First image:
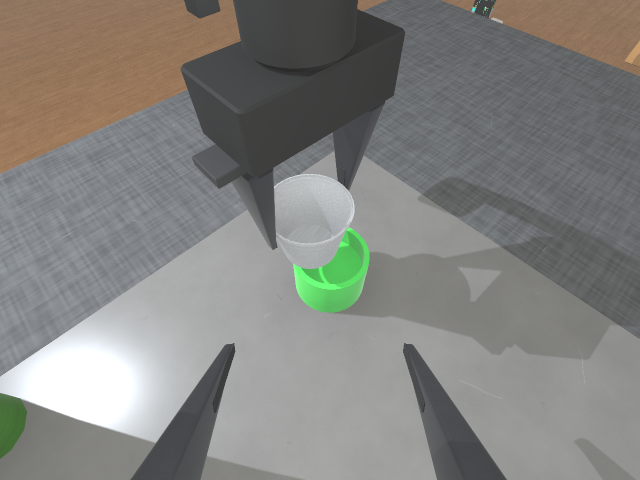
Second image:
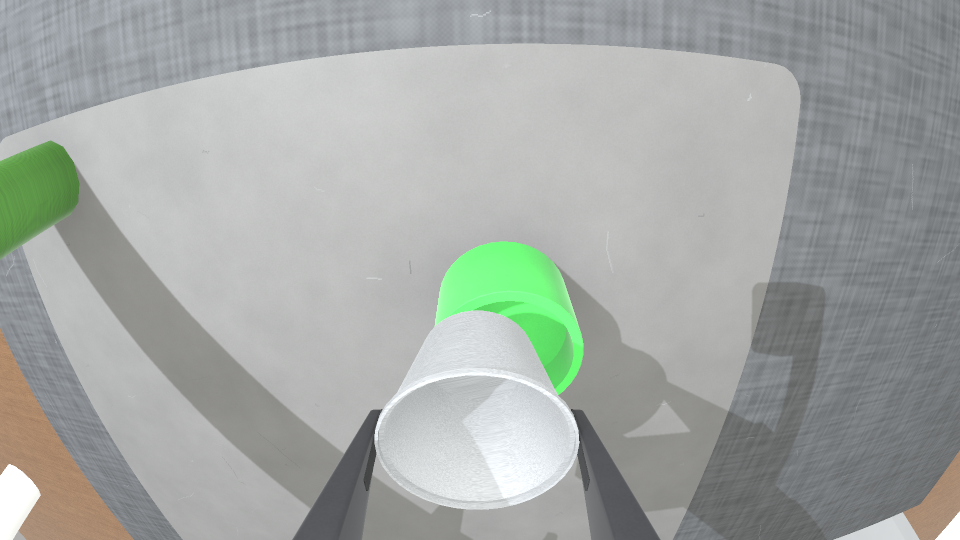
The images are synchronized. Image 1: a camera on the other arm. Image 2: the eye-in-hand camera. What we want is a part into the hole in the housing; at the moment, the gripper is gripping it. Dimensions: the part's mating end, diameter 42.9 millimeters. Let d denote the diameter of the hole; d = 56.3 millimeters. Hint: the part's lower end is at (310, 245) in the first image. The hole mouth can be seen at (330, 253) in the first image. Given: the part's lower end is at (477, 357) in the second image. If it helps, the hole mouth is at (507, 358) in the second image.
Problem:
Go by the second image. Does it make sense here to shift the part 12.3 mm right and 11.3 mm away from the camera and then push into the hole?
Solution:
Yes. It's already straight, so go ahead.
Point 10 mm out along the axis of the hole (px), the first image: (331, 247)
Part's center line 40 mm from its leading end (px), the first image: (309, 214)
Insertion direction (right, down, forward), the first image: [0.00, 0.56, 0.83]
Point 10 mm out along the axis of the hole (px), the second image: (509, 372)
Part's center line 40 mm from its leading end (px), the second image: (476, 431)
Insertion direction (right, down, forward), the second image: [0.00, -0.45, 0.90]
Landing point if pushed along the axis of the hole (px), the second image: (477, 337)
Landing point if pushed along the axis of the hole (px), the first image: (311, 254)

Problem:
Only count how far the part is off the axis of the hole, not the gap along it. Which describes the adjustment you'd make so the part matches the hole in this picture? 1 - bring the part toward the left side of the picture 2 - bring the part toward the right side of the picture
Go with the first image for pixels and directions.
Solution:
2

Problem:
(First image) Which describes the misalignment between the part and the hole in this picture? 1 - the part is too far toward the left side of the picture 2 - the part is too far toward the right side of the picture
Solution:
1
